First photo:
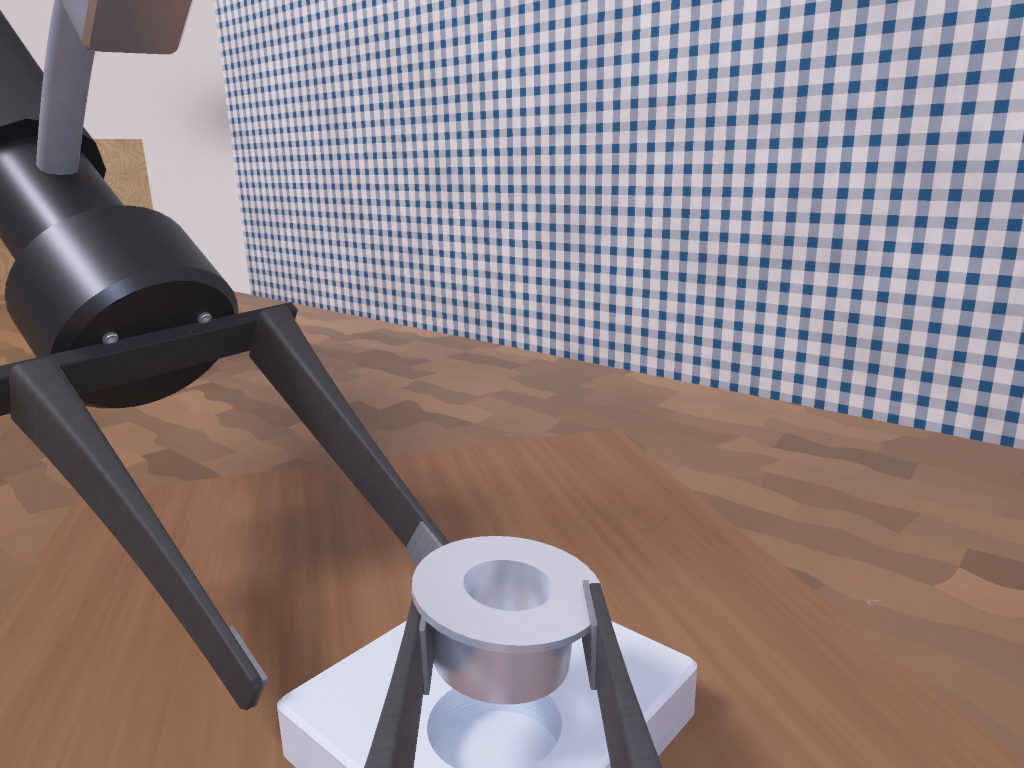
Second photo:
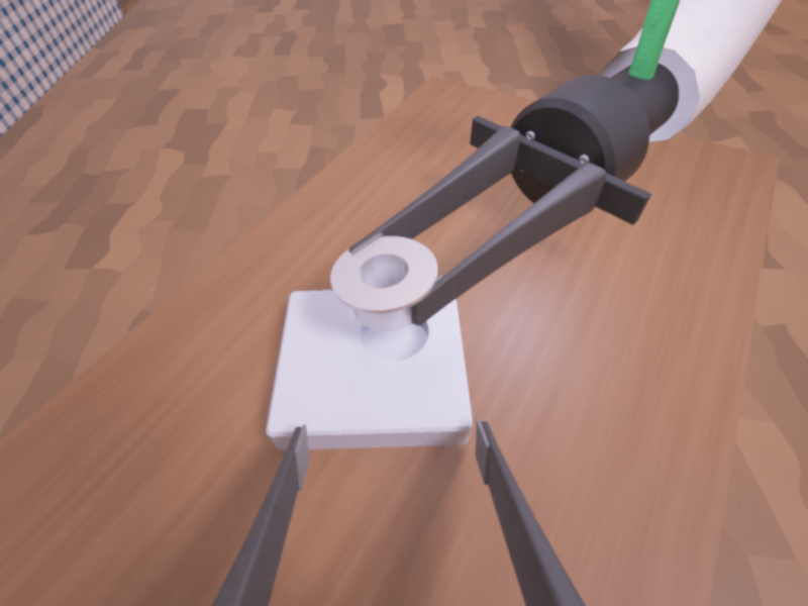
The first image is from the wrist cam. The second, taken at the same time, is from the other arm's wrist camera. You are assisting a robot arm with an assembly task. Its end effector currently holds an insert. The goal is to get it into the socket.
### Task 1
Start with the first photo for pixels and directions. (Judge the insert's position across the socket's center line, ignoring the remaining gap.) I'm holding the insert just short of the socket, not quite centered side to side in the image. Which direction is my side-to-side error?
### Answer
Rightward.
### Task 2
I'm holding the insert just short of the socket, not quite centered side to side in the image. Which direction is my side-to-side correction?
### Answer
Leftward.
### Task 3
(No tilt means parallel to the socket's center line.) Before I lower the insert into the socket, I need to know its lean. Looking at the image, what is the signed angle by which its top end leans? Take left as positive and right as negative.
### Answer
-6.3°
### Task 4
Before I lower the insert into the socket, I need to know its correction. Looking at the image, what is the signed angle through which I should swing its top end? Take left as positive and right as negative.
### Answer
6.3°
